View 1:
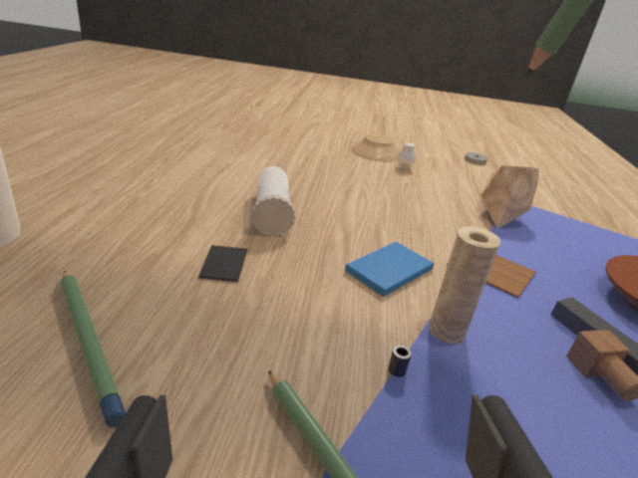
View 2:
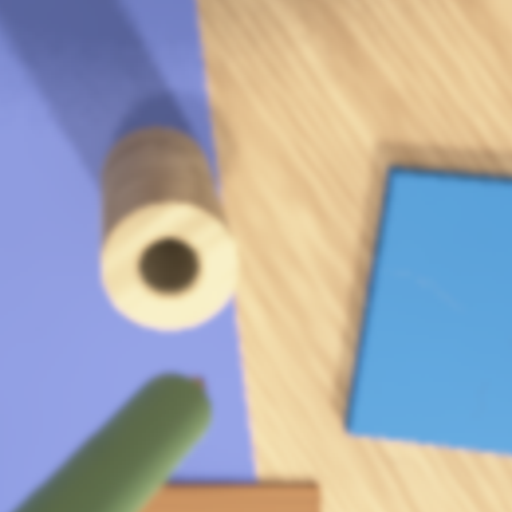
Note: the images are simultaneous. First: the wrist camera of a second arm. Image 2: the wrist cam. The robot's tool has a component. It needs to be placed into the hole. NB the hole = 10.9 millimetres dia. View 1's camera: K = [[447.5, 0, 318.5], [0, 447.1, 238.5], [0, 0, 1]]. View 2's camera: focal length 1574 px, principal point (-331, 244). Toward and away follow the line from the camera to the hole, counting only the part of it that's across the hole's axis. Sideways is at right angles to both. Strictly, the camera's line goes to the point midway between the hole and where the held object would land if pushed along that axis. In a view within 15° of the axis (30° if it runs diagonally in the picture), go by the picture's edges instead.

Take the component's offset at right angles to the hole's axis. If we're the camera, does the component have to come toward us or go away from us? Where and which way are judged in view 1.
away from us
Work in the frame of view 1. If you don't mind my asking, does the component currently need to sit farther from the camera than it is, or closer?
farther
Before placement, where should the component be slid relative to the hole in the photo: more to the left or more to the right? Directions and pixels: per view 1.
It should be slid more to the right.
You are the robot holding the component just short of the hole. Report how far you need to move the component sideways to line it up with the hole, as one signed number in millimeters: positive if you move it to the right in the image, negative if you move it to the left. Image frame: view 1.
+3.0 mm
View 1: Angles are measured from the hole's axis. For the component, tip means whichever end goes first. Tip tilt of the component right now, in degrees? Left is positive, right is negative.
+17°
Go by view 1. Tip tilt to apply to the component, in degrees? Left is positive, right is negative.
-17°
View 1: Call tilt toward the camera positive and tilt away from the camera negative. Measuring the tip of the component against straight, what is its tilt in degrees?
-7°
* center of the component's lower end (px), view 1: (527, 74)
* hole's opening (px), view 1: (479, 236)
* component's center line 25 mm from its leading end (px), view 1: (565, 19)
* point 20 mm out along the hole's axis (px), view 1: (489, 205)
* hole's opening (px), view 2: (169, 266)
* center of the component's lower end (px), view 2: (201, 380)
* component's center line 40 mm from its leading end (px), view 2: (100, 487)
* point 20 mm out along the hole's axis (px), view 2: (174, 299)
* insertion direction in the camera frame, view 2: [0.25, -0.26, 0.93]
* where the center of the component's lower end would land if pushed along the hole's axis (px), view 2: (170, 209)
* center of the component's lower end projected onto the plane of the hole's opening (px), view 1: (471, 243)
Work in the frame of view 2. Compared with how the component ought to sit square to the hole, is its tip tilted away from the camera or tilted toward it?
Away from the camera
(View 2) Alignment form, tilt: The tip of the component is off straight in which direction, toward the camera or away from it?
The tip is off straight by 5° away from the camera.
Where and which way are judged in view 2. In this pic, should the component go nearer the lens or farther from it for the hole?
Farther
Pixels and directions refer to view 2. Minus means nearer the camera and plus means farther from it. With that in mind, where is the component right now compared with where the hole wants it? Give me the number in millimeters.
-10.7 mm
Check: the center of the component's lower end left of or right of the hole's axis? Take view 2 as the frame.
right
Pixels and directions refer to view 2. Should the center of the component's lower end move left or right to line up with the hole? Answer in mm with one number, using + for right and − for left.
-1.9
